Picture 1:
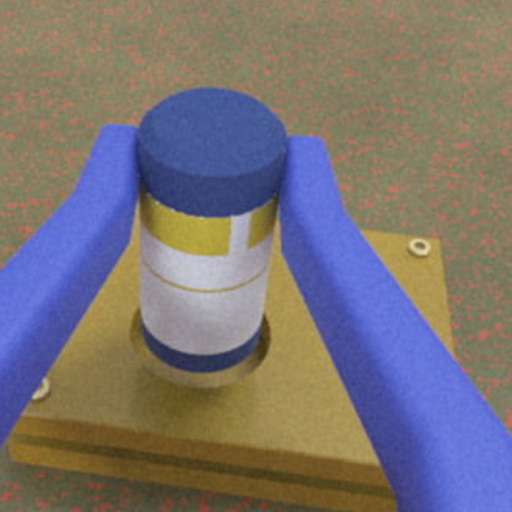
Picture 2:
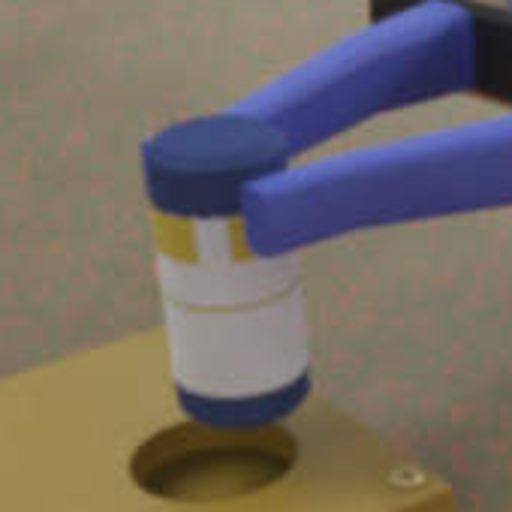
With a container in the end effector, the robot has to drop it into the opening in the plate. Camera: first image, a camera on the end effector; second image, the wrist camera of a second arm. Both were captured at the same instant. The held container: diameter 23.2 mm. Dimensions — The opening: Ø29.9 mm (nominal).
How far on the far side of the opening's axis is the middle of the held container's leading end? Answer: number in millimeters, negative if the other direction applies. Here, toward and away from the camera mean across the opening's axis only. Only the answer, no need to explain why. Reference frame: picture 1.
-7.6
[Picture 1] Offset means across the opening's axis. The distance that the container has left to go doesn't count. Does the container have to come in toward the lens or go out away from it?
out
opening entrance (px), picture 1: (200, 330)
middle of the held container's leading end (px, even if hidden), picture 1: (200, 332)
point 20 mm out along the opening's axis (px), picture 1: (205, 262)
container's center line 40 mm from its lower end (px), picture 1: (210, 170)
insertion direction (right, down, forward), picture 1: [-0.04, 0.74, 0.68]
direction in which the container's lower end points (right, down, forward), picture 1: [-0.04, 0.74, 0.68]
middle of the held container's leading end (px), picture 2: (245, 402)
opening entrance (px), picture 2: (214, 456)
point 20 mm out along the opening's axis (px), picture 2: (200, 355)
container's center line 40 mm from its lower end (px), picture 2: (220, 190)
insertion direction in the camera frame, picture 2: [0.06, 0.89, 0.46]
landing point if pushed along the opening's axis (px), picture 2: (249, 441)
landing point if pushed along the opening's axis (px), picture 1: (198, 358)
